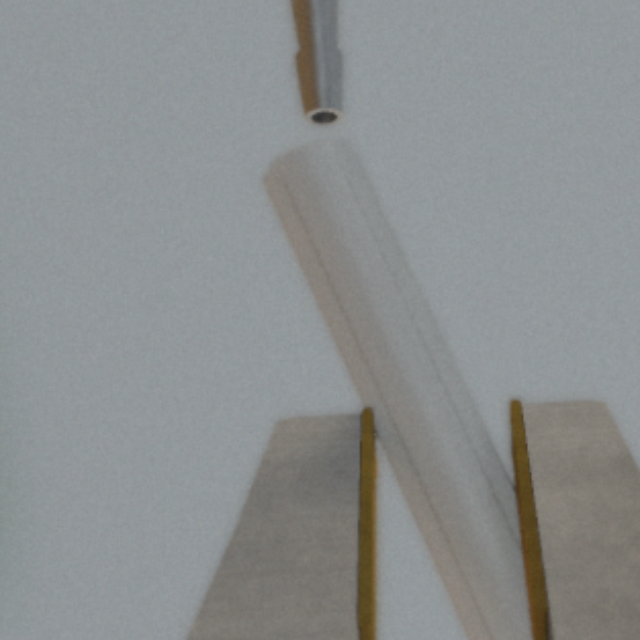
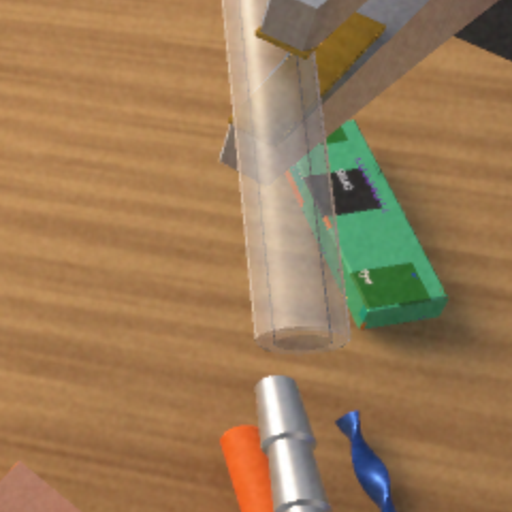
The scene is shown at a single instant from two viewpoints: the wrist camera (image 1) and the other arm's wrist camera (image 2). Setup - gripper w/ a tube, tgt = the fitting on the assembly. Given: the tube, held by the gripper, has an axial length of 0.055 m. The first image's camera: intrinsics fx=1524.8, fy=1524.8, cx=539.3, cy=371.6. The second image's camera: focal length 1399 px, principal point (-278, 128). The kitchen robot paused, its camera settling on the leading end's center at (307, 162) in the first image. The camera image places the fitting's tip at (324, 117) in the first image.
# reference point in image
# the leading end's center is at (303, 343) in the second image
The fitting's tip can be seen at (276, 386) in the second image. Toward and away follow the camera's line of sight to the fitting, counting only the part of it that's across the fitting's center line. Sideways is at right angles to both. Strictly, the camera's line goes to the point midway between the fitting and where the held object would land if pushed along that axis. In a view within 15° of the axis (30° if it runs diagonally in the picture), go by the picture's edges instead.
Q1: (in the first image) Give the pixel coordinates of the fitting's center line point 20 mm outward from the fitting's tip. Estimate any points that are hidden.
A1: (342, 348)
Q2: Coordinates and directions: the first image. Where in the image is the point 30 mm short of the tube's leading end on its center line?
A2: (464, 503)
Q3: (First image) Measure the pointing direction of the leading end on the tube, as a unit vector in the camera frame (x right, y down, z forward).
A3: [-0.42, -0.87, 0.25]
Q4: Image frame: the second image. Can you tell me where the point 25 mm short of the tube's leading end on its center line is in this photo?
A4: (273, 84)
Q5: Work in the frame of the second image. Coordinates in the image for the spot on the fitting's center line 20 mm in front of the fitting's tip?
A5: (237, 203)
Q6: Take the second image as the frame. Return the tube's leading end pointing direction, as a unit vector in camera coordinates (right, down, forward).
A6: [-0.07, 0.90, -0.42]
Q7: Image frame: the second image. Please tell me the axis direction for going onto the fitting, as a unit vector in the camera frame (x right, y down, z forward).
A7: [-0.09, 0.72, -0.69]
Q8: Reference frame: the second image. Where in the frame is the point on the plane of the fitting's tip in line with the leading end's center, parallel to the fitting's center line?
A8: (316, 398)
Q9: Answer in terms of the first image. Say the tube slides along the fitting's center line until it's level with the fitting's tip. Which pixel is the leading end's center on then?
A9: (302, 98)
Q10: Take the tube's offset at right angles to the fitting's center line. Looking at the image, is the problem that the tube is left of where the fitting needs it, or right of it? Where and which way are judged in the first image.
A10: It's left of it.
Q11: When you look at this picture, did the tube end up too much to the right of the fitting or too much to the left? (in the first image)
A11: left
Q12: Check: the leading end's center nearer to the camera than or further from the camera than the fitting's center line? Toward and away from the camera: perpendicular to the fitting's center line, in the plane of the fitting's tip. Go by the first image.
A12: Nearer
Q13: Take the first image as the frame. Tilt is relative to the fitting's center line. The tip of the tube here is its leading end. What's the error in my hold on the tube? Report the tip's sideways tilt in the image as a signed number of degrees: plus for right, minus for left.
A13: -18°
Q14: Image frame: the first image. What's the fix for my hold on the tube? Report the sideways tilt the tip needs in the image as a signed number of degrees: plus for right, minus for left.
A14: 18°
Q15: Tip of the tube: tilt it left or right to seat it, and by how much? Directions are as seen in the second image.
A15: Right by 6°
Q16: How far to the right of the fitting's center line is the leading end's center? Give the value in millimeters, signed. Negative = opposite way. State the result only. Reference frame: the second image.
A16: 3
